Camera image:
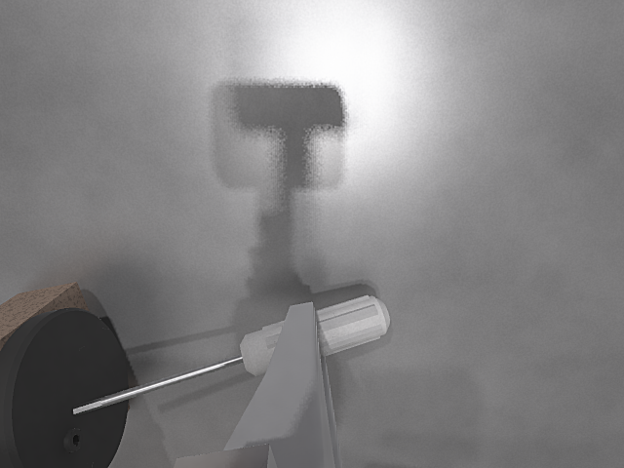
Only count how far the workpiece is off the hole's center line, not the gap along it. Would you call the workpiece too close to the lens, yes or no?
Yes

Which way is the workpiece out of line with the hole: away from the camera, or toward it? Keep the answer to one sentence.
It is out of line toward the camera.

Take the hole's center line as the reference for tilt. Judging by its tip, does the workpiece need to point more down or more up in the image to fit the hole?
up

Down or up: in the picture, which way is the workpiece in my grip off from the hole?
up

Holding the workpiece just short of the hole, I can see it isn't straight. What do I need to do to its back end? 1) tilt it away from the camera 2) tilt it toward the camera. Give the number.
2

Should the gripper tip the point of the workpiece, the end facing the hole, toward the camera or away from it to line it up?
Away from it
